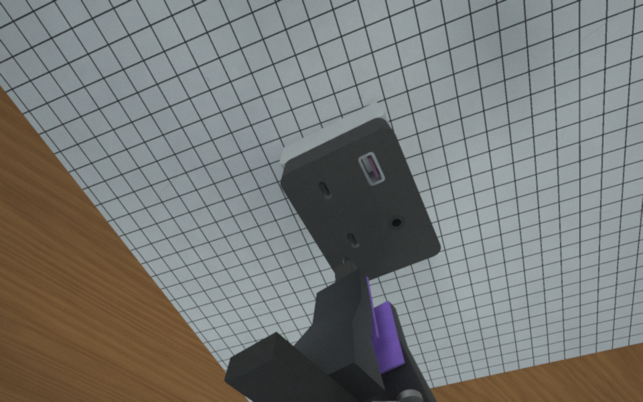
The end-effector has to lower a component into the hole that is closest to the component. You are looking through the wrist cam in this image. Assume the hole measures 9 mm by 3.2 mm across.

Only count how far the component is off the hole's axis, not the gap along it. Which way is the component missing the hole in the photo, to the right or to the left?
It's missing it to the left.
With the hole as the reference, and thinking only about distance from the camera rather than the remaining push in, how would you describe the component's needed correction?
Closer to the camera
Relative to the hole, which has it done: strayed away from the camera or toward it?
away
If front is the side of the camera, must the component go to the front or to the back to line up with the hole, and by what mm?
To the front, 1.8 mm.
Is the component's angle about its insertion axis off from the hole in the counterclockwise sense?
Yes.
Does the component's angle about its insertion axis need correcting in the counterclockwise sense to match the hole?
No.
